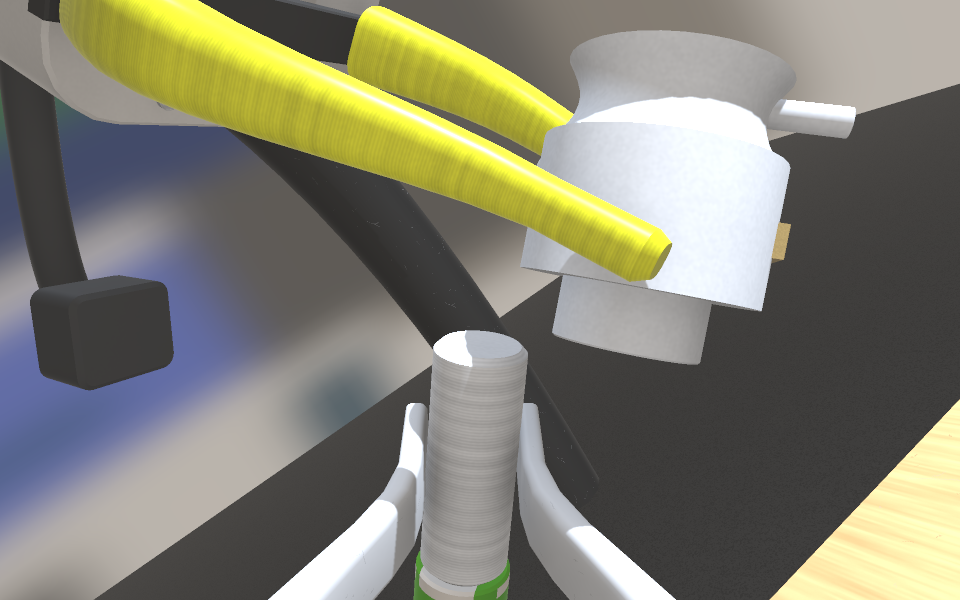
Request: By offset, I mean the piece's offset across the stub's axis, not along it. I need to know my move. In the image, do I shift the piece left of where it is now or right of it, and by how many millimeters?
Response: Left of it, 25.1 mm

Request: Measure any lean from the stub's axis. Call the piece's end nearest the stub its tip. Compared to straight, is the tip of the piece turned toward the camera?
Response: Yes

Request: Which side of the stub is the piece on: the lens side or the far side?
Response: the lens side

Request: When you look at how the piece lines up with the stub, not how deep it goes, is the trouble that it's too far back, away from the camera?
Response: No

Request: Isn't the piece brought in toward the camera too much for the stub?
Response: Yes

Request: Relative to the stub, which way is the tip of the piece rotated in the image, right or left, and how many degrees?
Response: Left, 5 degrees

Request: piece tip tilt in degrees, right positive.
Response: -5
